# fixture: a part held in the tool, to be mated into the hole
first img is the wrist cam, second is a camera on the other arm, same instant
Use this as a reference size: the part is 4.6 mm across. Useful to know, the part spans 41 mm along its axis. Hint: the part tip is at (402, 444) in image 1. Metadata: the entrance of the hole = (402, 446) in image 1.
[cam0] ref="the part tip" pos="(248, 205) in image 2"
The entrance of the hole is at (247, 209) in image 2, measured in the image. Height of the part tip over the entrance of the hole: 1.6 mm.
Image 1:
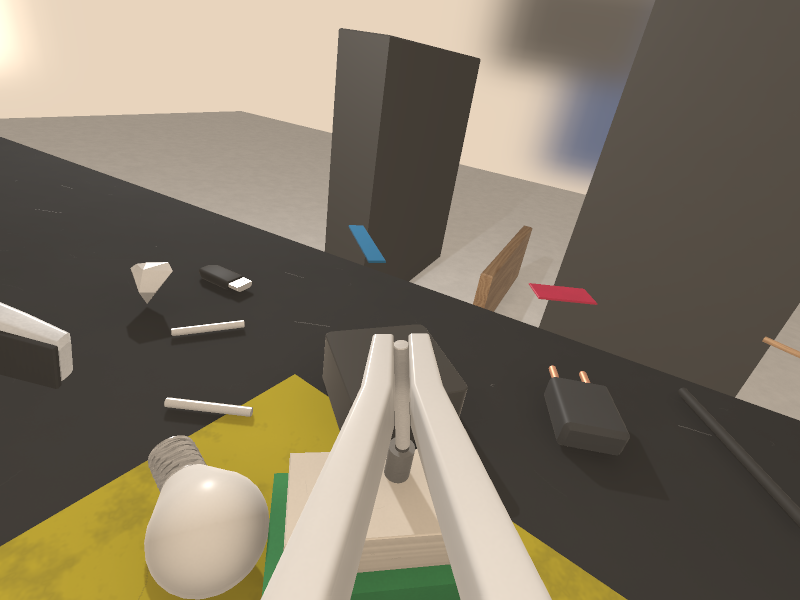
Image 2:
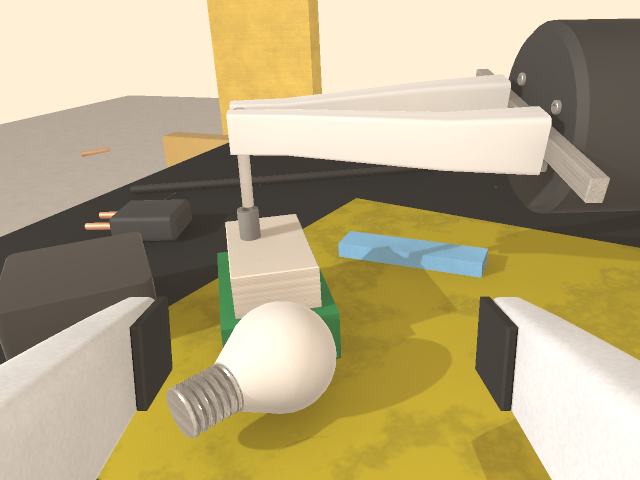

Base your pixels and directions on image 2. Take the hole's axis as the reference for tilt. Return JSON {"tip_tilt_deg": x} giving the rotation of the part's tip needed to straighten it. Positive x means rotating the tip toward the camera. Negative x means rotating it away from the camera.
{"tip_tilt_deg": 9}

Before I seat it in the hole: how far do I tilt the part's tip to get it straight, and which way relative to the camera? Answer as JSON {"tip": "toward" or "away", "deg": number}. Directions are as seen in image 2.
{"tip": "toward", "deg": 9}

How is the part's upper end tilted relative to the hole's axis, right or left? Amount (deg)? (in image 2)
Right, 1°
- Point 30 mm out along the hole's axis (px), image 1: (416, 376)
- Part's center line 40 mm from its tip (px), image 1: (401, 347)
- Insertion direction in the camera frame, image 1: [-0.14, 0.86, 0.48]
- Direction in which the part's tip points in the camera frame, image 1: [0.01, 0.86, 0.52]
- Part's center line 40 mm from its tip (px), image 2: (239, 111)
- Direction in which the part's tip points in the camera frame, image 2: [0.01, 0.84, 0.54]
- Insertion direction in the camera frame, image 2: [0.05, 0.91, 0.41]
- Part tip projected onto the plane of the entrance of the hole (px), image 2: (248, 209)
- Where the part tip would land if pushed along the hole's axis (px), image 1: (402, 448)
